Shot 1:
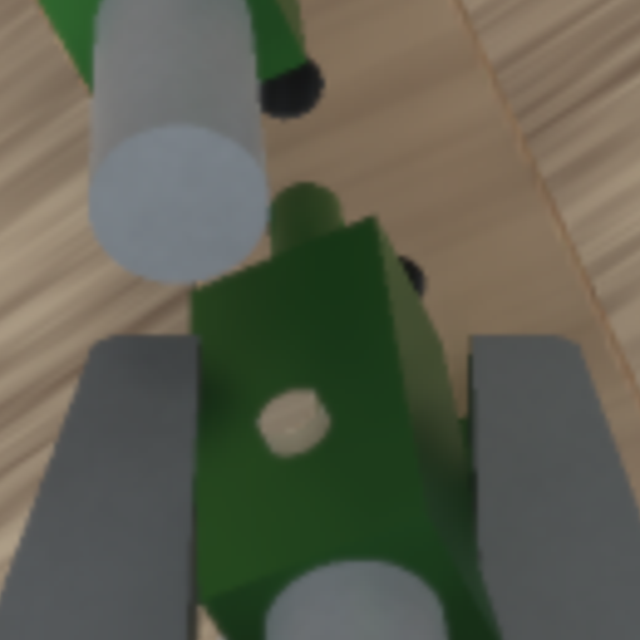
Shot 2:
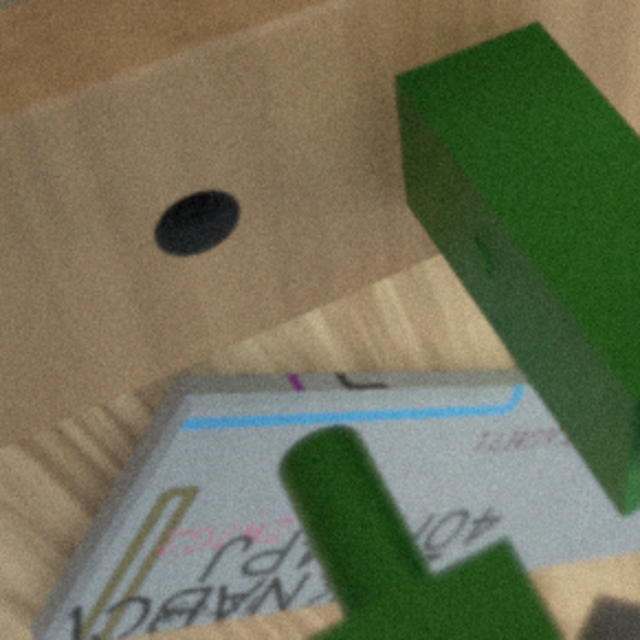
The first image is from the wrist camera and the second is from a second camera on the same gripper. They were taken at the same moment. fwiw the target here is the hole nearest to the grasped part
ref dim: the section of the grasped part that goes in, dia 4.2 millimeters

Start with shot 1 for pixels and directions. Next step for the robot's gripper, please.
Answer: It's lined up and straight, so push it straight in.
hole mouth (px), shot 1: x=286, y=85
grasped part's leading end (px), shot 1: x=304, y=212
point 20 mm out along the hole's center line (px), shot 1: x=306, y=249
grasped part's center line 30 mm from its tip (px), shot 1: x=347, y=568
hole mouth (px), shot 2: x=197, y=223
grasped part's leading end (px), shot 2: x=319, y=454
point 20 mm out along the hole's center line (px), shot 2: x=357, y=521
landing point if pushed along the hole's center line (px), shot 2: x=196, y=225
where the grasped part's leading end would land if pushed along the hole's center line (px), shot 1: x=288, y=85
